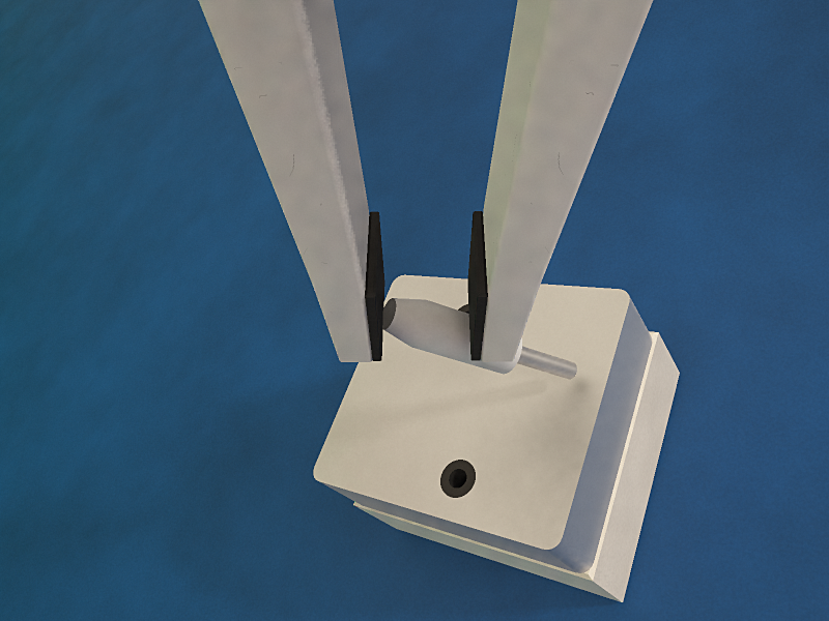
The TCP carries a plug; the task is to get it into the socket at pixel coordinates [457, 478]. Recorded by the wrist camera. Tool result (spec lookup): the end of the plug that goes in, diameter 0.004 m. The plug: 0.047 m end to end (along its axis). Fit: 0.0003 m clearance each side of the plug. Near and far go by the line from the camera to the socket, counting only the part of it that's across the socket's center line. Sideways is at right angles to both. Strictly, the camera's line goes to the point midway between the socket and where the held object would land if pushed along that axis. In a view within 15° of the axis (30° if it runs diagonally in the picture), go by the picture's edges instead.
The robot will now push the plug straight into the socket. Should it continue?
Not yet. Tilt the plug's tail end 25 degrees toward the top of the picture and 20 degrees nearer to the camera, pivoting on its tip. Shift the plug 0.036 m toward the bottom of the picture and 0.004 m further from the camera. Then guide it straight in.

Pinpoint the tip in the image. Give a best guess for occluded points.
(573, 371)

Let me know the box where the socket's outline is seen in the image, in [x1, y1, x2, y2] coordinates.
[449, 468, 466, 488]

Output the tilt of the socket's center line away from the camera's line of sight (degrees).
33 degrees

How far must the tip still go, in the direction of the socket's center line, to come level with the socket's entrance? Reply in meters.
0.004 m

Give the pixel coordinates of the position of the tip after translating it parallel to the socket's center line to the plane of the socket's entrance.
(578, 378)

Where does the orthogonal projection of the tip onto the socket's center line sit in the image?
(450, 473)

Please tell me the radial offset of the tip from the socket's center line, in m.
0.036 m
